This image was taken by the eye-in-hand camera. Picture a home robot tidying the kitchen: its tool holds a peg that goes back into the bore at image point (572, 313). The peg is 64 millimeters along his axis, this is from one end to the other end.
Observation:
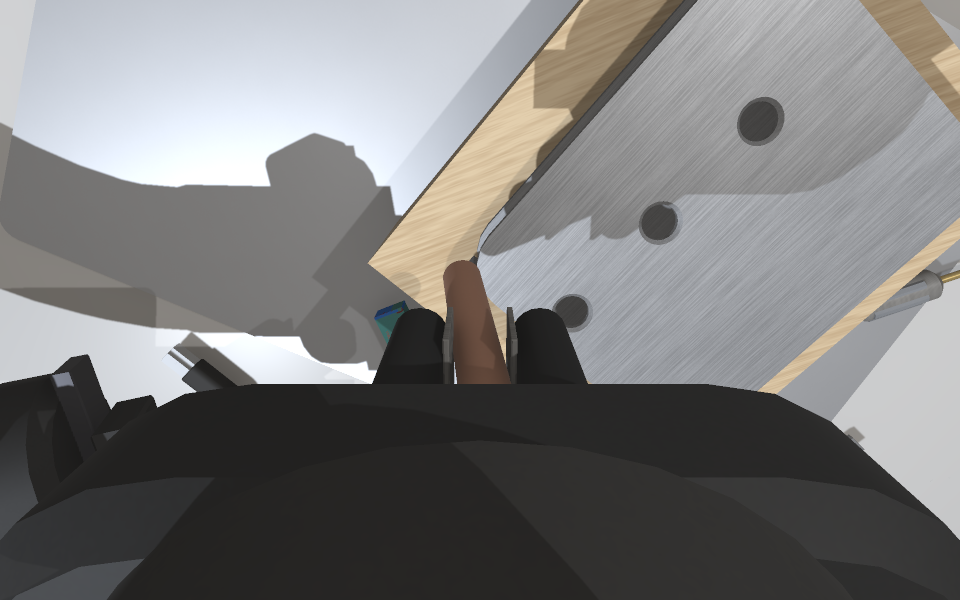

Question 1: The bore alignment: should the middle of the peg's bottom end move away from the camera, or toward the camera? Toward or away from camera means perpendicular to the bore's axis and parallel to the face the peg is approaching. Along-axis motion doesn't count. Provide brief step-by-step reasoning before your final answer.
Tip at (461, 277), bore at (572, 313)
Gap along the axis ≈ 19.1 mm
Pushed straight in, it lands at (463, 261)
Its miss has a component of 73.7 px toward the camera
Scale that way ≈ 2.64 px/mm
Offset = 73.7 / 2.64 = 27.9 mm
Answer: away

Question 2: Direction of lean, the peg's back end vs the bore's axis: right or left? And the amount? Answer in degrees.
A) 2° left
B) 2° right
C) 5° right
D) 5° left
C

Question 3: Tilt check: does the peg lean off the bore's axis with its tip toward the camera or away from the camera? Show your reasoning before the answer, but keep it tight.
If it were straight, the peg would be seen about 17° from end-on
It's seen about 26° from end-on
Its back end leans 26 - 17 = 9° away from the camera, so its tip points toward the camera
Answer: toward
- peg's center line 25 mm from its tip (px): (470, 316)
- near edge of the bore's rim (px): (569, 297)
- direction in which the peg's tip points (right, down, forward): [-0.12, -0.47, 0.88]
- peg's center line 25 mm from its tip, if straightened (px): (459, 304)
